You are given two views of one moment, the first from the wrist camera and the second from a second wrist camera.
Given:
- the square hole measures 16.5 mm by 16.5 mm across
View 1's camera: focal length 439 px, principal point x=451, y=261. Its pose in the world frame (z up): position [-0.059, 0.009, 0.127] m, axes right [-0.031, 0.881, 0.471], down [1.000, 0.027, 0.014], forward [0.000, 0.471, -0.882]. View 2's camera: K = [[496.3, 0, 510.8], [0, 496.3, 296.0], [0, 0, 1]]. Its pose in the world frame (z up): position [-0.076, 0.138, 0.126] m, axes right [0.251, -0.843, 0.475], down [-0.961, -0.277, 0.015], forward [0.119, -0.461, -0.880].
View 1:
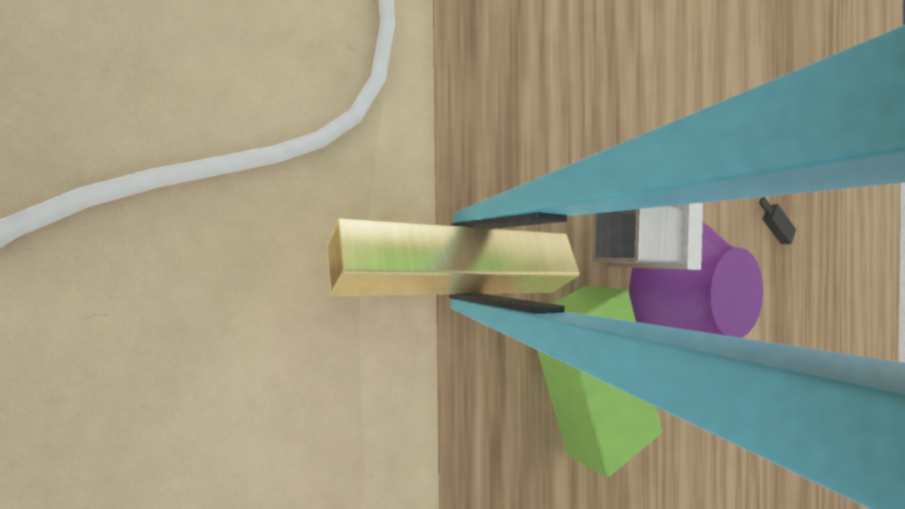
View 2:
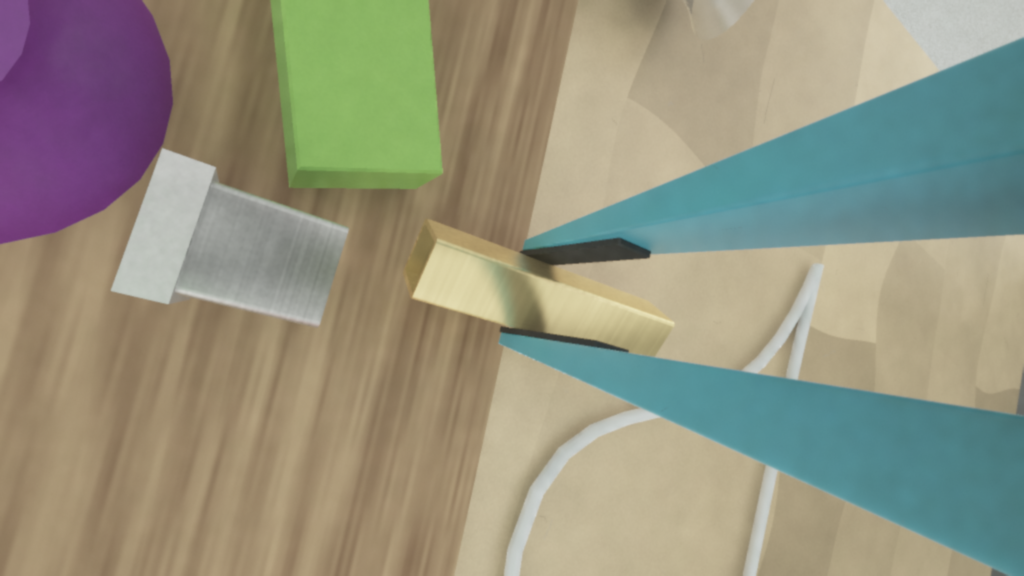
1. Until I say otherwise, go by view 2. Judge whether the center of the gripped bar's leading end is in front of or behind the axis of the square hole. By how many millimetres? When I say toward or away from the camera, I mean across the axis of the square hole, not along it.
8 mm behind
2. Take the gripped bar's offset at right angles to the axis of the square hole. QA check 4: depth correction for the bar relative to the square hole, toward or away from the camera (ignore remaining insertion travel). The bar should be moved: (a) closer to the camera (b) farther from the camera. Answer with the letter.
a
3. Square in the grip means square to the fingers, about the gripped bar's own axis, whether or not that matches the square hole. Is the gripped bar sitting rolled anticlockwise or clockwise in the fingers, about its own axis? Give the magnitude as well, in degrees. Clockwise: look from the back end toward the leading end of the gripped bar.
27° anticlockwise
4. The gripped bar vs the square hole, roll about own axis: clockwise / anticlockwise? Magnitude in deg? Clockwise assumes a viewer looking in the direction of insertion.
27° anticlockwise
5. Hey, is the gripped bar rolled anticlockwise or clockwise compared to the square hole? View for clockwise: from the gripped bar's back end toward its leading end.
anticlockwise
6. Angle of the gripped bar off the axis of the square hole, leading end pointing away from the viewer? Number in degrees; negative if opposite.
0
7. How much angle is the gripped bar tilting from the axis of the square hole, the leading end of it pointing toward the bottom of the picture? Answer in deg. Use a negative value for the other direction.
0
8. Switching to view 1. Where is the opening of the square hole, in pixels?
x=614, y=233
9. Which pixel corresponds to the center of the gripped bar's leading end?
x=557, y=263
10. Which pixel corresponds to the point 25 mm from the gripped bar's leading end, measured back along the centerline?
x=493, y=262
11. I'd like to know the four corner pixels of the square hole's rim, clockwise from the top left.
x=596, y=210, x=636, y=205, x=634, y=257, x=595, y=257
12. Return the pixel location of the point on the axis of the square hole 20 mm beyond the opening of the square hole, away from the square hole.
x=569, y=229
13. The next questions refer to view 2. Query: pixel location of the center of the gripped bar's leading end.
x=418, y=257
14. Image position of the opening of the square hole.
x=326, y=277
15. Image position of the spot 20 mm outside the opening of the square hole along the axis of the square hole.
x=420, y=305
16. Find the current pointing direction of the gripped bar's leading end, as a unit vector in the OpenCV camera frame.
[-0.85, -0.27, -0.46]
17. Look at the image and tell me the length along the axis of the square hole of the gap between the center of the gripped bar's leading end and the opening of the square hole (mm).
19
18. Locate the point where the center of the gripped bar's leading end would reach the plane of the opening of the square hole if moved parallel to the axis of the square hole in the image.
x=337, y=229
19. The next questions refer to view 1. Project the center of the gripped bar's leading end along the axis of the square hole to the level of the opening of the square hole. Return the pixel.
x=598, y=265
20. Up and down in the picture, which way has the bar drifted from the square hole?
Down
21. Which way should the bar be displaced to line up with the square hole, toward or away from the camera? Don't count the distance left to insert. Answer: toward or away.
toward
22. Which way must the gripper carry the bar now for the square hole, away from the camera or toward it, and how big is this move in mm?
Toward the camera, 6 mm.
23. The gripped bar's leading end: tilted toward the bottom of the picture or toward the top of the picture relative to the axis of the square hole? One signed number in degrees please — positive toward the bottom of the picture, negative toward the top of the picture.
0
